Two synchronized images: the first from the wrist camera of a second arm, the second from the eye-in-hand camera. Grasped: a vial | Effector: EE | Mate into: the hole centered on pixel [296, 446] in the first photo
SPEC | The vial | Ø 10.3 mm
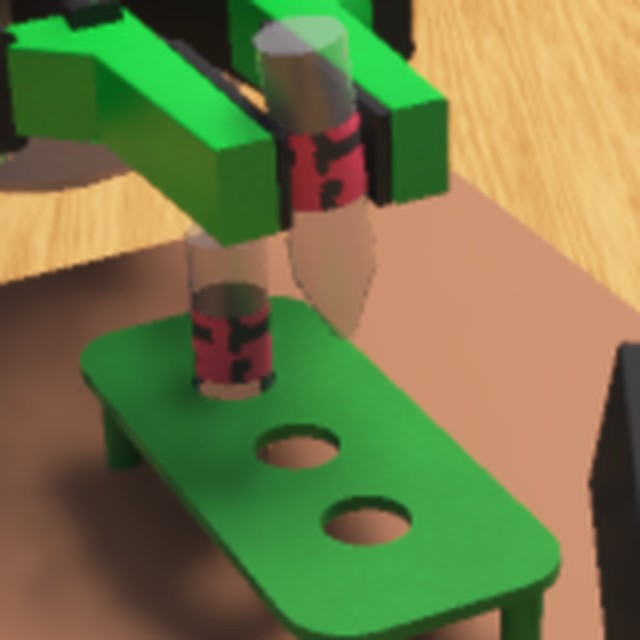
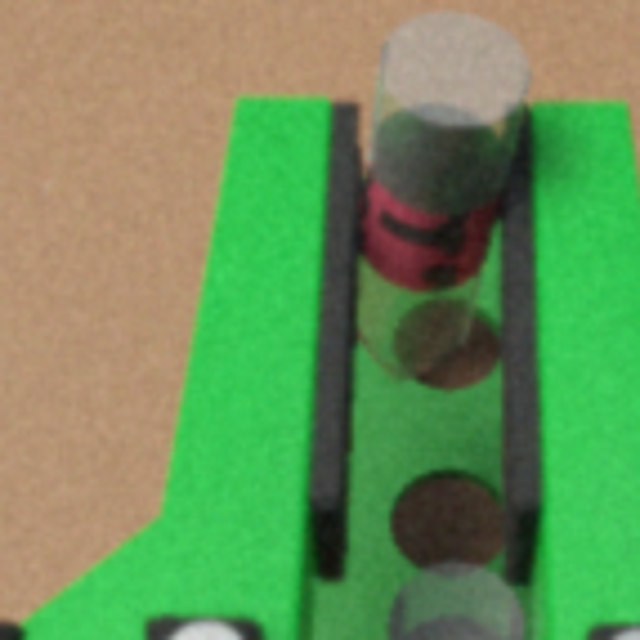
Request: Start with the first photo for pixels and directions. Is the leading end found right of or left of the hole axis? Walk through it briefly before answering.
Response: Leading end at (344, 335), hole at (296, 446)
Gap along the axis ≈ 17.4 mm
Pushed straight in, it lands at (348, 456)
Its miss has a component of 51.3 px right
Scale that way ≈ 7.93 px/mm
Offset = 51.3 / 7.93 = 6.5 mm
Answer: right
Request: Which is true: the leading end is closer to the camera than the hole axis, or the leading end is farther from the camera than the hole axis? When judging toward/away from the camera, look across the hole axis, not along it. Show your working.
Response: The first photo: leading end at (344, 335), hole at (296, 446)
The second photo: leading end at (399, 370), hole at (449, 521)
Let g be the gap along the axis, d the offset away from the first photo's camera, and s the offset to the right in the first photo
s ≈ 6.5 mm
In the first photo it looks 13.2 mm out along the axis: 0.86 g + 0.52 d - 0.01 s = 13.2
In the second photo it looks 12.7 mm out along the axis: 0.45 g - 0.83 d + 0.33 s = 12.7
Solving: g = 17.4 mm, d = -3.3 mm
Answer: closer
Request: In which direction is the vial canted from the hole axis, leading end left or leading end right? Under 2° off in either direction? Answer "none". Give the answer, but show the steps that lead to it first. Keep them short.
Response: Leading end at (344, 335)
30 mm back along its center line: (310, 111)
If it were straight, that would be at (336, 105)
The difference has a component of 25.6 px left
At about 8.73 px/mm, that's 25.6 / 8.73 = 2.9 mm
Its rear end leans asin(2.9 / 30) = 6° that way, so its leading end points right
Answer: right
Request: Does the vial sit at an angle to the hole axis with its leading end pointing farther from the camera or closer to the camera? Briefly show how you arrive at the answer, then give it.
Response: If it were straight, the vial would be seen about 61° from end-on
It's seen about 60° from end-on
Its rear end leans 61 - 60 = 1° closer to the camera, so its leading end points farther from the camera
Answer: farther
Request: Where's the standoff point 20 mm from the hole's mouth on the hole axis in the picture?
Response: (289, 306)
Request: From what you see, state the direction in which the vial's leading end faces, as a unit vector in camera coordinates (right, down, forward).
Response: [0.16, 0.81, 0.56]
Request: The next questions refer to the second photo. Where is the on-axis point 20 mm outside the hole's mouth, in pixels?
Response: (453, 410)
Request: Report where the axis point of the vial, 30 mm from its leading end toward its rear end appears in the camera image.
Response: (439, 154)
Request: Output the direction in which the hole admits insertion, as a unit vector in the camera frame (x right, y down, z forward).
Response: [0.00, 0.60, 0.80]
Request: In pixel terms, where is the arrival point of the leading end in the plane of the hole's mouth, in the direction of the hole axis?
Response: (400, 468)
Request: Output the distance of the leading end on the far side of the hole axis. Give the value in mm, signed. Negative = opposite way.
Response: 5.5
